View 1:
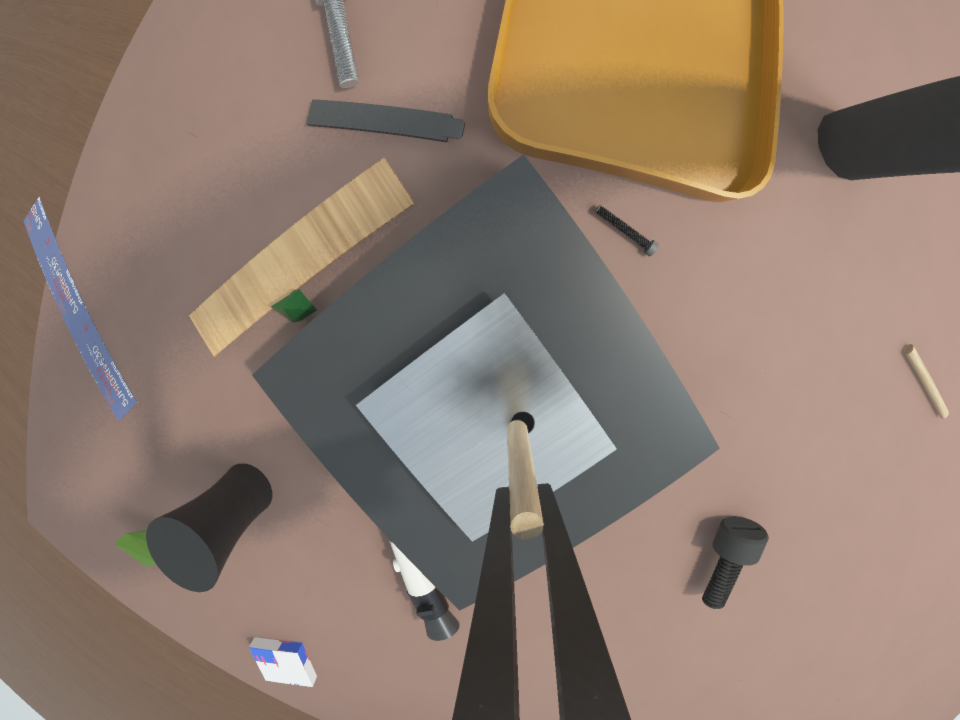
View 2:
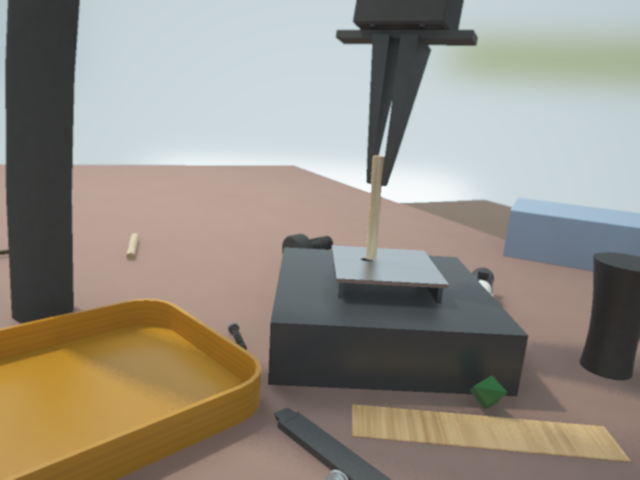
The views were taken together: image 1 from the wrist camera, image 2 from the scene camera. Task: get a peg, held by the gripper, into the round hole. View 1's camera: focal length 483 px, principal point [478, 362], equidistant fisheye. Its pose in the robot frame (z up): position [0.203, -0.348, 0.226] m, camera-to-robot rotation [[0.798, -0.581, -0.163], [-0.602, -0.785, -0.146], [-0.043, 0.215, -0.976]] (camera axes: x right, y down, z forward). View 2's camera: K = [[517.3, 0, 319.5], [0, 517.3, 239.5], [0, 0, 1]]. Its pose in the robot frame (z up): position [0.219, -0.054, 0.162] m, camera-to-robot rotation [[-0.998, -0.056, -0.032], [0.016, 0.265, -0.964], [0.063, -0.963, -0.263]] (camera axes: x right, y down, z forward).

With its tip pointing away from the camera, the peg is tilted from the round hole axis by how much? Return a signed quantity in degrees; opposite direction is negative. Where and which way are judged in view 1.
2
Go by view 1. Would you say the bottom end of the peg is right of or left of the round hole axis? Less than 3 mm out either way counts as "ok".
ok
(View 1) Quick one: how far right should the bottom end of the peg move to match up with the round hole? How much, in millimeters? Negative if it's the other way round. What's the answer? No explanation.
2.4
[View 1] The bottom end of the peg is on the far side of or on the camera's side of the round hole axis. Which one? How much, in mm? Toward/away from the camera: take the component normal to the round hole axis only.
far side, 2.0 mm
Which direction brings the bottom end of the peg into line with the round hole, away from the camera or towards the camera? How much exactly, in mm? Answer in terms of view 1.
towards, 2.0 mm
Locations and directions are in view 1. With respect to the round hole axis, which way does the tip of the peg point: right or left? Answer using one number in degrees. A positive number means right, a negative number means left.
0
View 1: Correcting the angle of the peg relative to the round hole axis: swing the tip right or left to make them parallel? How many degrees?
0 degrees
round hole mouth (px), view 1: [522, 423]
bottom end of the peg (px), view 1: [516, 430]
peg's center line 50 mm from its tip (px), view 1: [523, 487]
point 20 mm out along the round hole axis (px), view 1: [525, 443]
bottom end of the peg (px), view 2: [371, 257]
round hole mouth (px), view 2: [366, 259]
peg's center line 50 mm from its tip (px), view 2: [376, 188]
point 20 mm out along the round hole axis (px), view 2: [369, 232]
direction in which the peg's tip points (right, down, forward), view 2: [-0.04, 0.96, 0.29]
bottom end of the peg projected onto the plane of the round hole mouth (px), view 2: [370, 259]
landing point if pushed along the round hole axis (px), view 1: [516, 429]
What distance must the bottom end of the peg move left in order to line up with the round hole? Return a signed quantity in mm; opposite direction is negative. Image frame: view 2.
2.9
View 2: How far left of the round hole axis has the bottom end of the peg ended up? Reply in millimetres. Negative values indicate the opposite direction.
-2.9
